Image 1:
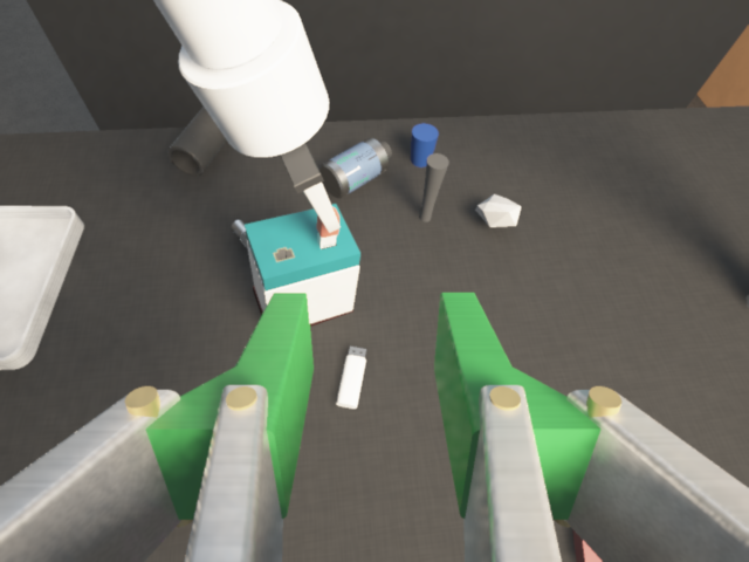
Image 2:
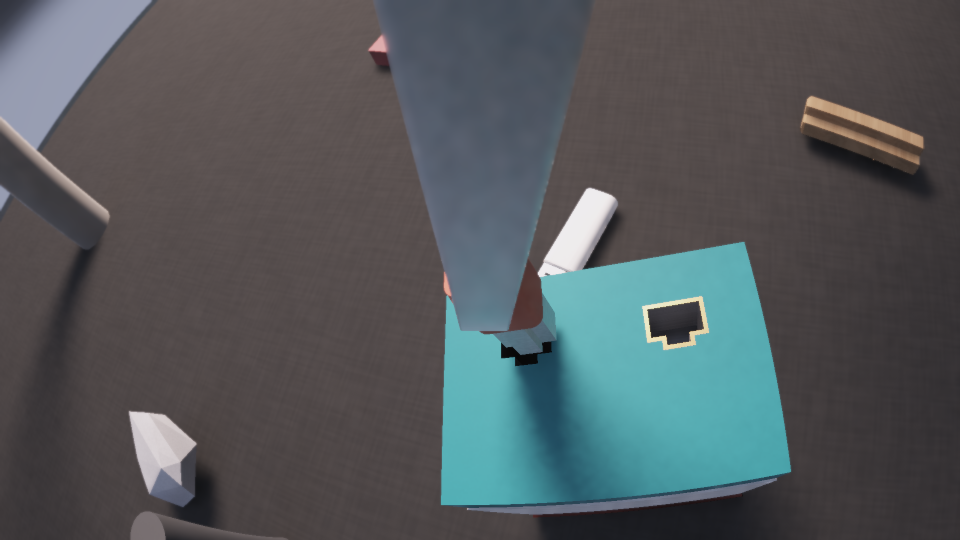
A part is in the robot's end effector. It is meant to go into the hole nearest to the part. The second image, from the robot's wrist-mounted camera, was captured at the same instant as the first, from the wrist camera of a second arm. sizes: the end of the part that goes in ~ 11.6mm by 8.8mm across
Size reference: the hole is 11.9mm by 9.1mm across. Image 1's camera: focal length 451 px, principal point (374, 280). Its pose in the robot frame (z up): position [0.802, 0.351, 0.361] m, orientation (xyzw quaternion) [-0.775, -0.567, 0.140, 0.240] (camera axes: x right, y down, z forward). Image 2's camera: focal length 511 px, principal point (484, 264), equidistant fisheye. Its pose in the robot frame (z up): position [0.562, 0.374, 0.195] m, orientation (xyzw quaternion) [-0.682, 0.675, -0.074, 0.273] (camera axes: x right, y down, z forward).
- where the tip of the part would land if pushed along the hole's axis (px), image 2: (533, 334)
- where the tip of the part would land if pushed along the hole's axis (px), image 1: (326, 245)
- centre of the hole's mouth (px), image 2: (525, 341)
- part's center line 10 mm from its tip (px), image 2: (517, 313)
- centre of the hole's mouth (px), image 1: (328, 243)
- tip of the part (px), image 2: (530, 330)
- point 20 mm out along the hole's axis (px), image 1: (329, 226)
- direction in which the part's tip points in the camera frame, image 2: [0.36, 0.46, 0.81]
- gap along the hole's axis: 2.6 mm
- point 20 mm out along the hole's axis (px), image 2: (498, 307)
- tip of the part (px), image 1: (326, 243)
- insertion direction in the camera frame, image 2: [0.34, 0.46, 0.82]
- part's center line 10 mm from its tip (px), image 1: (327, 235)
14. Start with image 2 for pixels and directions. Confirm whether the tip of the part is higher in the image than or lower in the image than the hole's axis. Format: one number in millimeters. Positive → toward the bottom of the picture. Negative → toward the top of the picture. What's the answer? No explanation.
-1.4
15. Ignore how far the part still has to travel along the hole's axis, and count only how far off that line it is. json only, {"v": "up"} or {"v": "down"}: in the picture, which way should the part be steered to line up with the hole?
{"v": "down"}
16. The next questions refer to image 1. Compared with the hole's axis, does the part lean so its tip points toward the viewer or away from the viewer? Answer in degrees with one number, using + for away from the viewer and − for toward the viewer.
0
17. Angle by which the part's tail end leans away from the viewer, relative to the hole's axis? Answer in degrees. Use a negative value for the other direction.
0
